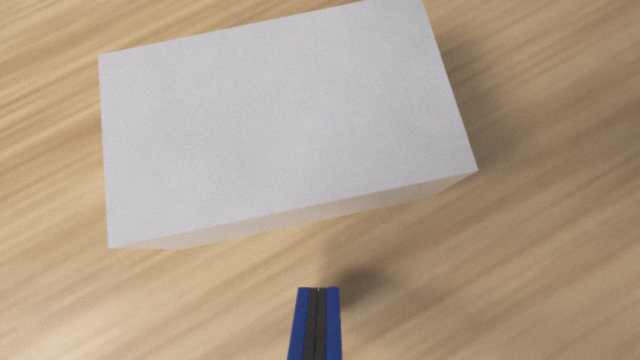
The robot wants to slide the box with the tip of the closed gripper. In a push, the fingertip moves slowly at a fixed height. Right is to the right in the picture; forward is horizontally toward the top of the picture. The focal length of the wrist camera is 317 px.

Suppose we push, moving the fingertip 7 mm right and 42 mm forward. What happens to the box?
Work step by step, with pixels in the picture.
The push goes from (319, 310) to (340, 174).
In the picture, it goes mostly up.
The center of mass is at (286, 135). Projected to the push's height, it's at (289, 144).
The push's line passes right of the center of mass.
Pushing up, right of the center of mass, turns it counterclockwise.
Answer: It slides, and turns counterclockwise by about 20° (seen from above).
